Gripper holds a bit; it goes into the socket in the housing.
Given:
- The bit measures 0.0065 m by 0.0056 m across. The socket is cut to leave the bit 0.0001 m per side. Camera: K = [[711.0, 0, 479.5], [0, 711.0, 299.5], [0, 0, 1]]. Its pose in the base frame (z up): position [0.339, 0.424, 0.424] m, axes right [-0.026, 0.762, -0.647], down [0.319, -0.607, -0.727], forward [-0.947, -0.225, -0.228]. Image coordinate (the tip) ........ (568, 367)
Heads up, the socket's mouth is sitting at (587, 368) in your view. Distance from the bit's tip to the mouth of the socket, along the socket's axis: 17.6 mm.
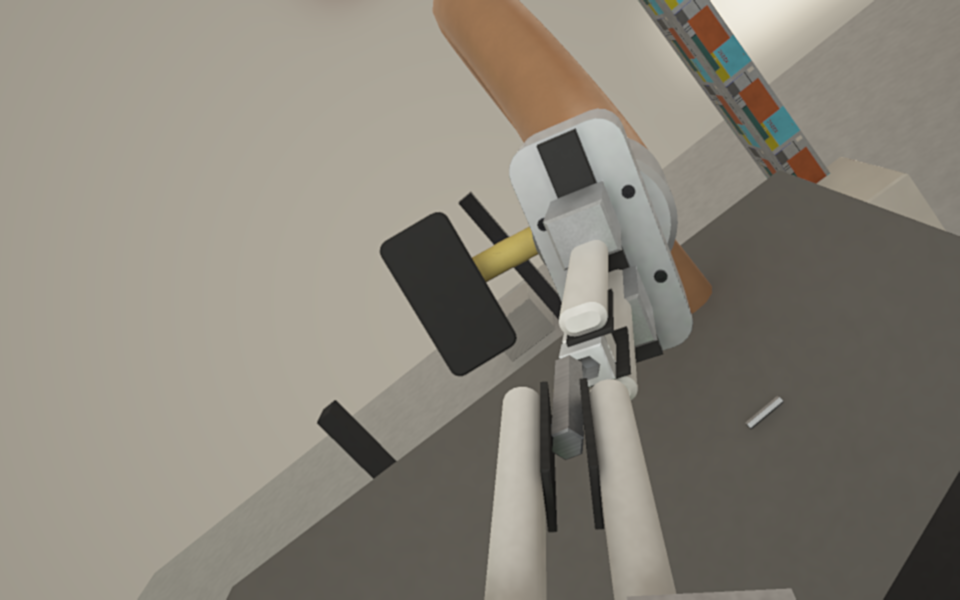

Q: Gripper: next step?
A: Tilt the bit's tail end 4° to the left, pivoting on its tip. Twist it 4° clockwise, as seen from its tail end. Move the bit 4 mm to the right and 7 mm further from the camera. Then push it straight in.
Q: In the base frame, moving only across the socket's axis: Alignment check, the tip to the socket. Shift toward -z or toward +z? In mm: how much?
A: -z, 8 mm
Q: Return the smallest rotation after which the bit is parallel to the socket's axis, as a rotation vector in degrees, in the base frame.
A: [0, -4, -2]
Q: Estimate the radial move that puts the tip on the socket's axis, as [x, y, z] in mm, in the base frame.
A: [0.6, -2.1, -7.9]
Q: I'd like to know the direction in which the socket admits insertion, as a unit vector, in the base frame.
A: [-0.99, 0.12, -0.11]
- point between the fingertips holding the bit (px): (566, 406)
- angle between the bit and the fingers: 3°
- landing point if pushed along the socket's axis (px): (573, 338)
